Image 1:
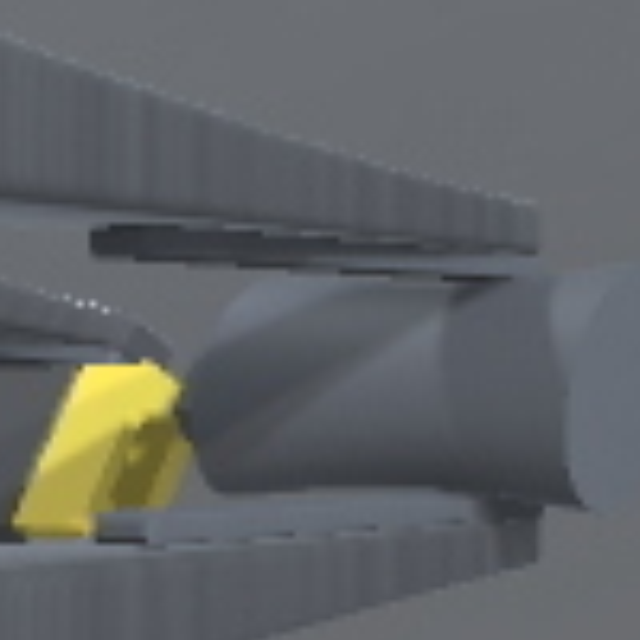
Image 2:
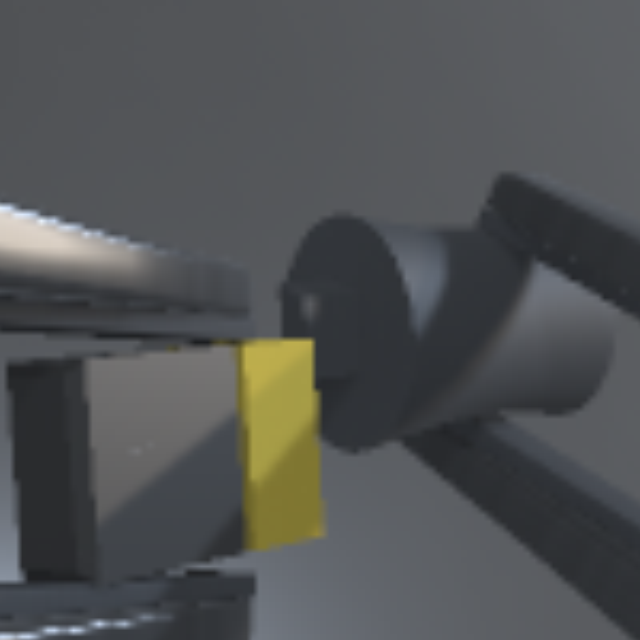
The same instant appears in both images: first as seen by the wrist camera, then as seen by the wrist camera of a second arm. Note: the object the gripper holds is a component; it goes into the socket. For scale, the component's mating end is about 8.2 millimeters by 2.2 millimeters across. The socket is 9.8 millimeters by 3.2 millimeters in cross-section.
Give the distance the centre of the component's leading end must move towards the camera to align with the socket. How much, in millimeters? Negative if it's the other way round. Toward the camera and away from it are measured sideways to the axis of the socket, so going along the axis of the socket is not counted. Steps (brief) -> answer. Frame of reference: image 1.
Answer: Image 1: leading end at (194, 384), socket at (145, 466)
Image 2: leading end at (294, 339), socket at (279, 437)
Let g be the gap along the axis, d the offset away from image 1's camera, and s the offset downward in image 1
s ≈ -6.0 mm
In image 1 it looks 3.5 mm out along the axis: 0.64 g + 0.77 d + 0.02 s = 3.5
In image 2 it looks 2.1 mm out along the axis: 0.61 g - 0.64 d - 0.48 s = 2.1
Solving: g = 2.0 mm, d = 3.1 mm
Final answer: +3.1
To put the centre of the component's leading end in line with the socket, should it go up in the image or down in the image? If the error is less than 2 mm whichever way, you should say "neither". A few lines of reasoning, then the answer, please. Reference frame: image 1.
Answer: Leading end at (194, 384), socket at (145, 466)
Gap along the axis ≈ 2.0 mm
Pushed straight in, it lands at (177, 385)
Its miss has a component of 80.9 px up in the image
Scale that way ≈ 13.58 px/mm
Offset = 80.9 / 13.58 = 6.0 mm
Final answer: Down
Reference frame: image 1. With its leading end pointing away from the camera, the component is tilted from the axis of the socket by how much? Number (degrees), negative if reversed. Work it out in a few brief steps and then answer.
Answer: Leading end at (194, 384)
30 mm back along its center line: (513, 385)
If it were straight, that would be at (503, 376)
The difference has a component of 10.5 px away from the camera
At about 10.03 px/mm, that's 10.5 / 10.03 = 1.0 mm
Its back end leans asin(1.0 / 30) = 2° that way, so its leading end points towards the camera
Final answer: -2
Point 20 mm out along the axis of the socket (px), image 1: (339, 468)
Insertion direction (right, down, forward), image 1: [-0.77, 0.00, 0.63]
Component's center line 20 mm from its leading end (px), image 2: (439, 325)
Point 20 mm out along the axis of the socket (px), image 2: (435, 413)
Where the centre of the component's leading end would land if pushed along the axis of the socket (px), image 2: (277, 341)
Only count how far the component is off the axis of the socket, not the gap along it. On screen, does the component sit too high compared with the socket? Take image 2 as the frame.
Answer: Yes
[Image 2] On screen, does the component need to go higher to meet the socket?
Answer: No
